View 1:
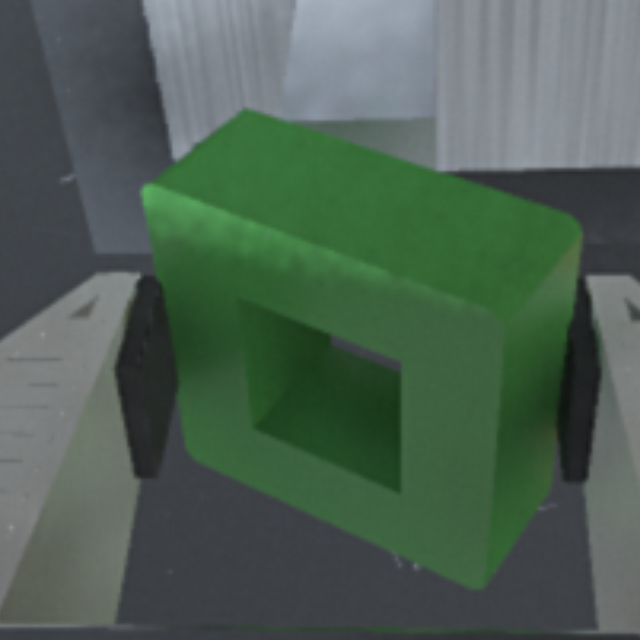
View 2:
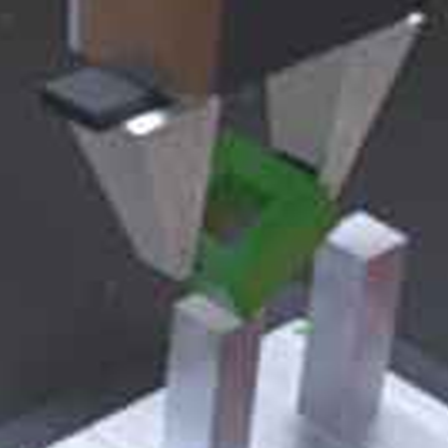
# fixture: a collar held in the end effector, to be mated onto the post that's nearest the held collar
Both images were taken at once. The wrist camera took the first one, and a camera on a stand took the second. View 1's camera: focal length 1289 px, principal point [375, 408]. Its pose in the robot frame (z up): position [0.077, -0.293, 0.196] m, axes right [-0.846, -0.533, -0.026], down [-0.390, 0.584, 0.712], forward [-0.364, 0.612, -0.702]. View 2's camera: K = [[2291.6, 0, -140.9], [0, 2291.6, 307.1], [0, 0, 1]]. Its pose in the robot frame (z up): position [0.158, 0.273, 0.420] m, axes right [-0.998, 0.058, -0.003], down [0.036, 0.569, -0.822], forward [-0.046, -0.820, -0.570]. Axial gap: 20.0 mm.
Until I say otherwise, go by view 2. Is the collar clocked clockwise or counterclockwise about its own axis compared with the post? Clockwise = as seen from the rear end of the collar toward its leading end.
Clockwise

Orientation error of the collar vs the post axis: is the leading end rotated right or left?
Right

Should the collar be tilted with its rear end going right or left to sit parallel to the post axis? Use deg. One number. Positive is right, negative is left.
20

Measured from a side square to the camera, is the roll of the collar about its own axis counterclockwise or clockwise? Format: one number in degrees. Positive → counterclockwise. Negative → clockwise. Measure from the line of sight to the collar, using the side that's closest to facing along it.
26

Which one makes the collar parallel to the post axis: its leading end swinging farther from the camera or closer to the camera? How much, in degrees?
Closer, 23 degrees

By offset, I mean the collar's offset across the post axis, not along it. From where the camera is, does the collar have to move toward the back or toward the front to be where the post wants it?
front

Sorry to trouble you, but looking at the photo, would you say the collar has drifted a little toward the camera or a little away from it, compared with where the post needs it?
away

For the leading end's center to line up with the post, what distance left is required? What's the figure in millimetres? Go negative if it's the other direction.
4

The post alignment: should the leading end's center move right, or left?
Left
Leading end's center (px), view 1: [400, 309]
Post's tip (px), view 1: [361, 183]
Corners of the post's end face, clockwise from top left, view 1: [279, 121], [435, 117], [437, 241], [293, 244]
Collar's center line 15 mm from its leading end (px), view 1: [321, 397]
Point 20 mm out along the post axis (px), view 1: [354, 298]
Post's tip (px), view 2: [220, 307]
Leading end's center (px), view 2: [243, 241]
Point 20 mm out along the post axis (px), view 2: [226, 244]
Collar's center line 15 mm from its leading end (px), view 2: [227, 207]
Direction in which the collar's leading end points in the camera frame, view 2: [0.41, 0.55, 0.73]
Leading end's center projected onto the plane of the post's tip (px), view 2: [236, 304]
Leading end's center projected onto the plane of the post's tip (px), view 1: [402, 194]
